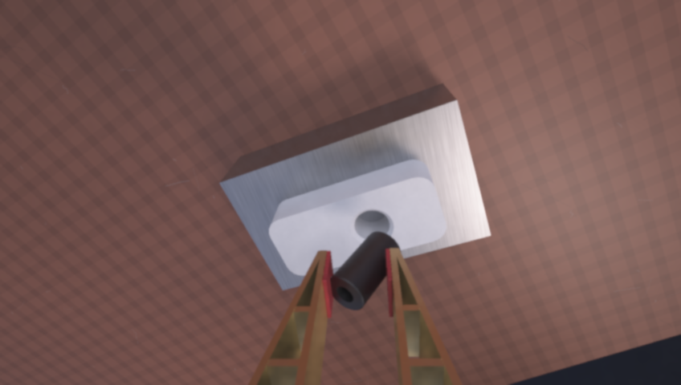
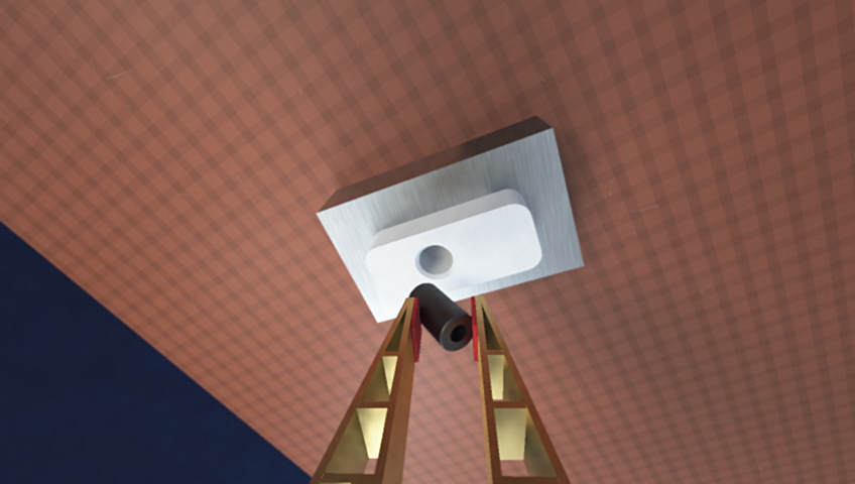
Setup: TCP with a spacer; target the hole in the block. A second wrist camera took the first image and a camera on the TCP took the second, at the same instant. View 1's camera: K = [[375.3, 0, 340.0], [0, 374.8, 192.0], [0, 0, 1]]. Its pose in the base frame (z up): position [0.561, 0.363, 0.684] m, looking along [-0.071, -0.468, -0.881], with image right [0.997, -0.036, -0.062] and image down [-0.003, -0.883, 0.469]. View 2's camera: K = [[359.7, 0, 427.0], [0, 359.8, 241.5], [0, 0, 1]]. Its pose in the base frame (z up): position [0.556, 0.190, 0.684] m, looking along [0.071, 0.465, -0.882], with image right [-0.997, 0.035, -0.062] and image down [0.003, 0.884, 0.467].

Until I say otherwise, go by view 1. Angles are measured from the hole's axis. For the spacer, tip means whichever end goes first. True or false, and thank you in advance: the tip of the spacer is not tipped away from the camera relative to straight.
True
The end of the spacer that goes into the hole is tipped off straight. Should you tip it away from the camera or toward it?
away
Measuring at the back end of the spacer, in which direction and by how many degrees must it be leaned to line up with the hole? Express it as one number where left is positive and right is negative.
-31°
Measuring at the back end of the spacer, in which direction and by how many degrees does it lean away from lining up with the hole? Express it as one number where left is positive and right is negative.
+31°
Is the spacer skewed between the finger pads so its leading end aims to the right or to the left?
right
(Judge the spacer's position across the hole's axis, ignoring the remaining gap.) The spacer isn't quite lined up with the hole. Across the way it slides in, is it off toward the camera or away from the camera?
toward
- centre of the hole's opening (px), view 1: [372, 227]
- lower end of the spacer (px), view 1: [383, 247]
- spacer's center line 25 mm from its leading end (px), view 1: [347, 290]
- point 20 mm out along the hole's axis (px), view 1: [372, 256]
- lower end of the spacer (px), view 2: [423, 299]
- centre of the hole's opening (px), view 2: [435, 262]
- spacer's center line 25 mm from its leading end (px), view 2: [456, 331]
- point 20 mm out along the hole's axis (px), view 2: [433, 288]
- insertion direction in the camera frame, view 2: [0.06, -0.47, 0.88]
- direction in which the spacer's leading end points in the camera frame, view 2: [-0.46, -0.31, 0.84]
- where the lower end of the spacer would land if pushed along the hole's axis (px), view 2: [426, 271]
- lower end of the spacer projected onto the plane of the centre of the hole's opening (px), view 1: [381, 218]
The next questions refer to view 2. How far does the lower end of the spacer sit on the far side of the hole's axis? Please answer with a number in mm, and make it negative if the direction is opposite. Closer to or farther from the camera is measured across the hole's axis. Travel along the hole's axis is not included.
5
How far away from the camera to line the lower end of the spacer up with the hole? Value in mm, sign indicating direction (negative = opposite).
-5
